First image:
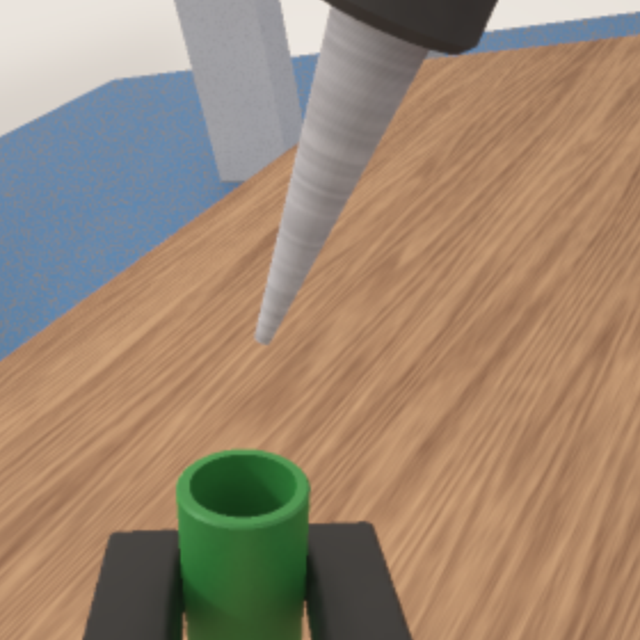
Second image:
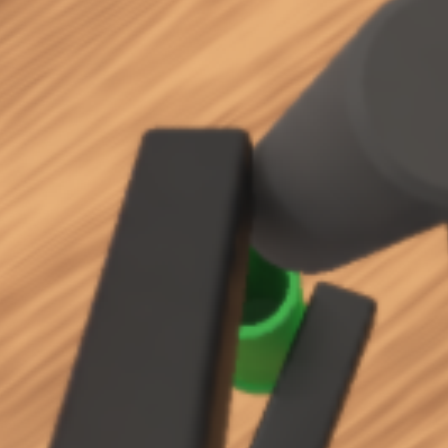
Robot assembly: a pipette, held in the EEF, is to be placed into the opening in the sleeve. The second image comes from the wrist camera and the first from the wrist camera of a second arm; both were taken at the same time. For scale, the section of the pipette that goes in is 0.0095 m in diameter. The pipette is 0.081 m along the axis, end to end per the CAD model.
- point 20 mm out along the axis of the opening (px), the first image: (241, 336)
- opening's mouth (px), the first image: (243, 484)
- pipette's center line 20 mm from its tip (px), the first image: (329, 163)
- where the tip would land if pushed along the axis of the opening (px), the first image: (261, 477)
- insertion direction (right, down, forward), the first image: [-0.01, 0.79, 0.62]
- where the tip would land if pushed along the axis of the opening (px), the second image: (263, 278)
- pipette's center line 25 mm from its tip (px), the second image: (292, 210)
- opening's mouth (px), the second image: (244, 282)
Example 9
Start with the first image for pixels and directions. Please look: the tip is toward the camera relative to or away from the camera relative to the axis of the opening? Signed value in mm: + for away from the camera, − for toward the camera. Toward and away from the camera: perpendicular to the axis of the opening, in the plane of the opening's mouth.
2
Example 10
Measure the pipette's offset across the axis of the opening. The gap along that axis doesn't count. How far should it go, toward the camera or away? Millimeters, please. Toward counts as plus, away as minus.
+2 mm
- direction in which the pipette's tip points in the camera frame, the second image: [-0.27, 0.22, 0.94]
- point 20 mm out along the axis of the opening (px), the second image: (232, 240)
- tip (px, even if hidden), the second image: (253, 238)
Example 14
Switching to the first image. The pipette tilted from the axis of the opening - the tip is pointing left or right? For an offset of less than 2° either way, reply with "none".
left
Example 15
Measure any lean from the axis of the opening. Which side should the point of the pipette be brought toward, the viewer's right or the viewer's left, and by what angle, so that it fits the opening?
The viewer's right, 18°
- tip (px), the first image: (262, 339)
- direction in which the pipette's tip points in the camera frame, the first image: [-0.33, 0.70, 0.64]
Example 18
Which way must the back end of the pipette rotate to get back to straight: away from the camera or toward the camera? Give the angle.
Away from the camera, 4°
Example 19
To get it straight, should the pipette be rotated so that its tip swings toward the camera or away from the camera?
Toward the camera
